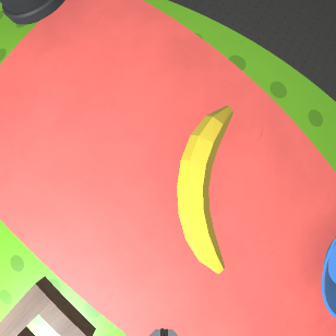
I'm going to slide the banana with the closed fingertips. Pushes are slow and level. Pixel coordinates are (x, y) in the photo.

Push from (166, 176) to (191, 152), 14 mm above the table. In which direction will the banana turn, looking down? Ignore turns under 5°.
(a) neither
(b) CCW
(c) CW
c
